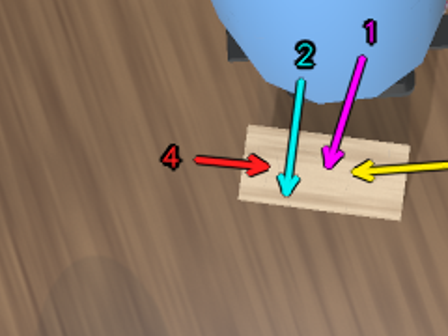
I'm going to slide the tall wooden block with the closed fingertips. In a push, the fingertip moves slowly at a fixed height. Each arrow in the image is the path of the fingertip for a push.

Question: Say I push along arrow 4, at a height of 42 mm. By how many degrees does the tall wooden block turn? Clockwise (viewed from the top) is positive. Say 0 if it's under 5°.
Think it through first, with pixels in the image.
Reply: The push goes from (197, 159) to (265, 166).
In the image, it goes mostly right.
The center of mass is at (330, 173).
The push's line passes through the center of mass.
Pushing right, through the center of mass, slides it with almost no turn.
Answer: 0
